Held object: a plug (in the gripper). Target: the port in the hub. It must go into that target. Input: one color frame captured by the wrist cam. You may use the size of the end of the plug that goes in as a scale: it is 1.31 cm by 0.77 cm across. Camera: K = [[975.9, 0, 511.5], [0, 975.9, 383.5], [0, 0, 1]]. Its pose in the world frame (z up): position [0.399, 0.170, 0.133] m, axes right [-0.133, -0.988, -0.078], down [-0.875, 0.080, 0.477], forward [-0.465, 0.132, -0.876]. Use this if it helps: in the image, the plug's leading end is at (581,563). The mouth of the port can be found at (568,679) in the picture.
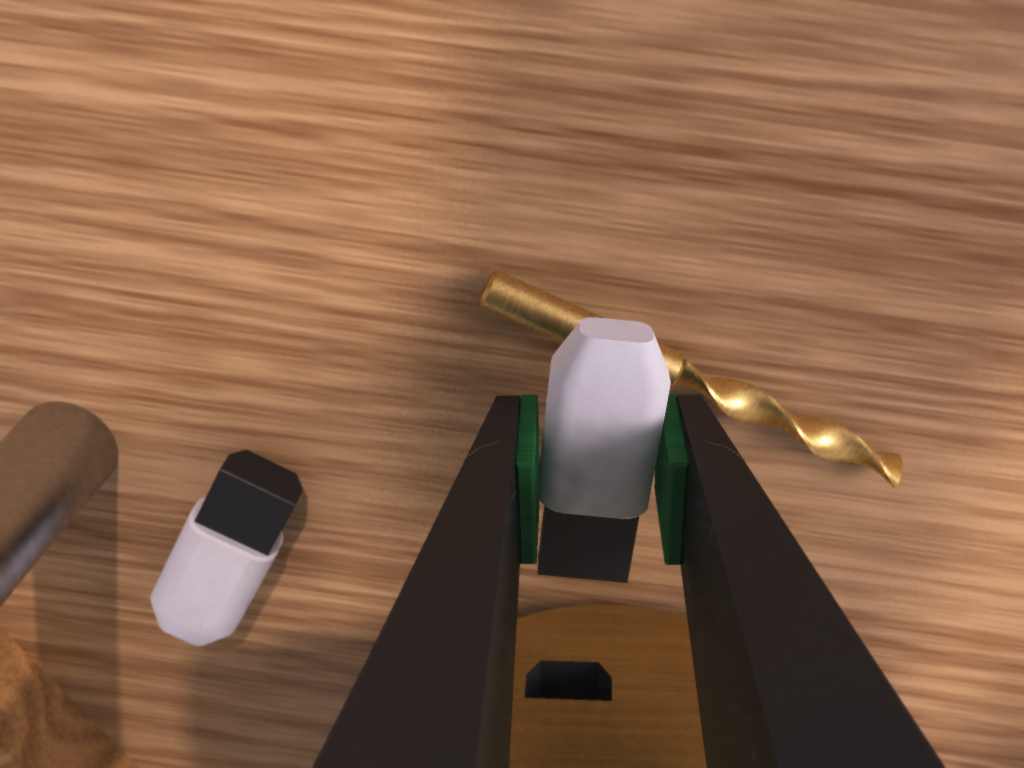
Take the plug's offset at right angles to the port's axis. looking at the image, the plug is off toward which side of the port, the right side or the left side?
the right side
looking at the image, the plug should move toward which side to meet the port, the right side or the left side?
the left side
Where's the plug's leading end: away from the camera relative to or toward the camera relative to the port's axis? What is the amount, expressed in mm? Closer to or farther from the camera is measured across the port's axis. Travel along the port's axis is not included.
Away, 0.8 mm
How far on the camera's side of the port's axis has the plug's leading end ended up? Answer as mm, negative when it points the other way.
-0.8
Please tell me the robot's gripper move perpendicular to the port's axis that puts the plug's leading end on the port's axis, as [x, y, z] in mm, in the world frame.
[0.2, 2.0, 0.8]
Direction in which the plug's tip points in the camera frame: [-0.08, 0.87, 0.48]
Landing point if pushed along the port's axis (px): (581,676)
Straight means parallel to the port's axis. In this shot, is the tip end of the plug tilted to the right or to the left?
It's tilted to the left.
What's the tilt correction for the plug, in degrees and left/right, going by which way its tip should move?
7° right
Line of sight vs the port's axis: 45°
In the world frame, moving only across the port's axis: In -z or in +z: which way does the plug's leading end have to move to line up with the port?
+z
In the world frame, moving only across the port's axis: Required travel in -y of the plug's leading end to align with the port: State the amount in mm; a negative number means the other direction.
-2.0
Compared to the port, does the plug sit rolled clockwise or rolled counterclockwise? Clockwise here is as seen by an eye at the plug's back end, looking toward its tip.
Counterclockwise
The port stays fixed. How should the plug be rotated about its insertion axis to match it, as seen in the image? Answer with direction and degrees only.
clockwise 2 degrees
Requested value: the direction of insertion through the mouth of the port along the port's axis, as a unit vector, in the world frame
[-0.99, 0.10, 0.00]
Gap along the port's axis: 22.8 mm
